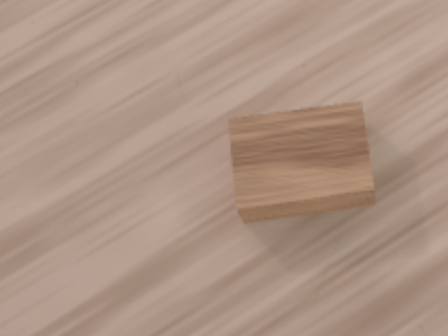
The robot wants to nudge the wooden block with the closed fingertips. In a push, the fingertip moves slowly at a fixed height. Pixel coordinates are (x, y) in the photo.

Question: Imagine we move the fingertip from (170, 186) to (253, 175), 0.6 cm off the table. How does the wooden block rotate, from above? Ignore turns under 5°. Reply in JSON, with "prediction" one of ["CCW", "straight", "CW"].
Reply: {"prediction": "straight"}
